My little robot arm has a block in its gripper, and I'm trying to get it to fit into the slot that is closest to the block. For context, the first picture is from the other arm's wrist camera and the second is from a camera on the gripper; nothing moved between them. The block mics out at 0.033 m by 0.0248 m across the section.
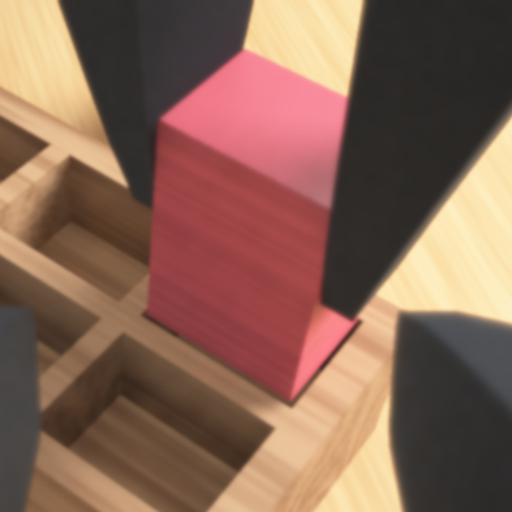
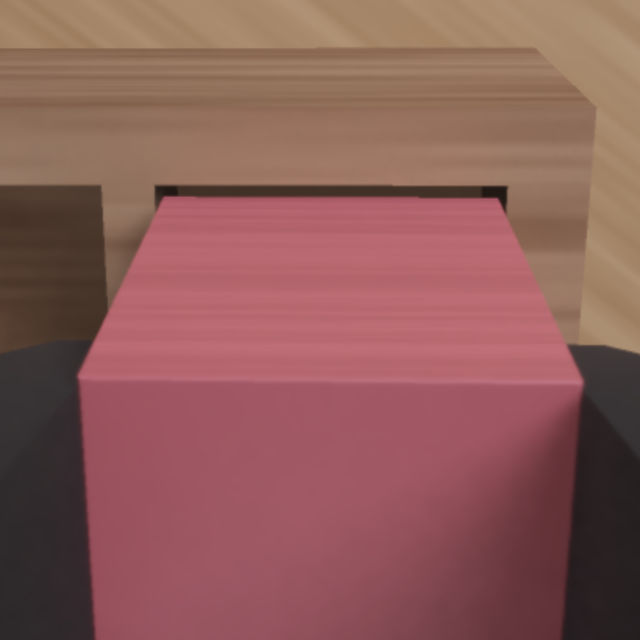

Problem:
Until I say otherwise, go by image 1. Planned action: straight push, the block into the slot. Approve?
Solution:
Yes. It's lined up and straight, so slide it straight in.
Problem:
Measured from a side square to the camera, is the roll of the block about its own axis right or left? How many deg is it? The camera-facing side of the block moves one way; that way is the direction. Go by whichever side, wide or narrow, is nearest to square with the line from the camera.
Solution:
left, 26°
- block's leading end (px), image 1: (252, 317)
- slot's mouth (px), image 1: (252, 318)
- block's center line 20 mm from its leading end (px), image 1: (265, 247)
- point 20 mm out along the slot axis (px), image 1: (266, 248)
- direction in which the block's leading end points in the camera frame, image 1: [-0.05, 0.64, 0.77]
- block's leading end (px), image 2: (328, 315)
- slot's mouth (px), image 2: (329, 313)
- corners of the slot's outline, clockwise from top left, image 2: (154, 184), (507, 185), (493, 434), (163, 431)
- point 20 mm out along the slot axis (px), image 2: (329, 386)
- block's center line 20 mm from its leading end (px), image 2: (328, 389)
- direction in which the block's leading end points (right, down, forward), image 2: [0.04, -0.35, 0.94]
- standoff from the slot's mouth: 0 mm
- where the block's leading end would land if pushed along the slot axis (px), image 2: (328, 314)
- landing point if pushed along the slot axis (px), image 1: (252, 318)
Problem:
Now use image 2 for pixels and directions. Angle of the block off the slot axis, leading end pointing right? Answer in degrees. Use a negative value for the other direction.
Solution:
0
